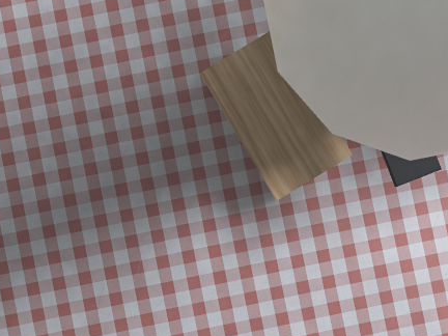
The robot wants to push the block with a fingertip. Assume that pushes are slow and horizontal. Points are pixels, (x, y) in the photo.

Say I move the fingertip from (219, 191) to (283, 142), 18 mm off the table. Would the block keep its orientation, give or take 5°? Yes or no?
No

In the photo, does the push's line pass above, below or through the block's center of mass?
Below it

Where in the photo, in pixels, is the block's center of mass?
(276, 116)
